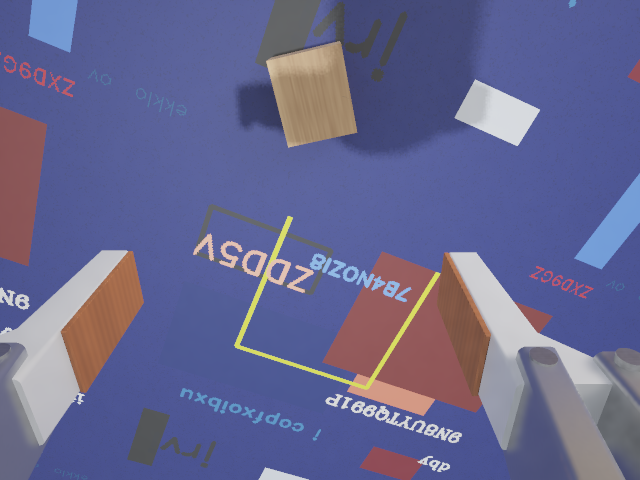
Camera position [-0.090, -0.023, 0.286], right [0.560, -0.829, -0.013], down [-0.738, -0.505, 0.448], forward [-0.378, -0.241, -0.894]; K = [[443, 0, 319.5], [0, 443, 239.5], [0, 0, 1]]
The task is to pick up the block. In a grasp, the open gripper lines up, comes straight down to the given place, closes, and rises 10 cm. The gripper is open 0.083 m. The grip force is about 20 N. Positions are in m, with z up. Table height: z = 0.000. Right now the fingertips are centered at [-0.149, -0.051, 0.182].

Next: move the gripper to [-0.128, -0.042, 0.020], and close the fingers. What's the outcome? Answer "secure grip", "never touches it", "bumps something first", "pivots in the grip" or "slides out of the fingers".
secure grip

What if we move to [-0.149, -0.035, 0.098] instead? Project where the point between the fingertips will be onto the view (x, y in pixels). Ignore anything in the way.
[272, 159]

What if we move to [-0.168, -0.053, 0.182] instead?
[258, 326]

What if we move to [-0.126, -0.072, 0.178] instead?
[398, 250]

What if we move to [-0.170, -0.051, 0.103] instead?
[277, 219]

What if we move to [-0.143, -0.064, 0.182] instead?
[339, 286]

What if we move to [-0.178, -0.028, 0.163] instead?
[187, 275]

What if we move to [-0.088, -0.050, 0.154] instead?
[409, 68]

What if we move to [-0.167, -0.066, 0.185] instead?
[296, 351]
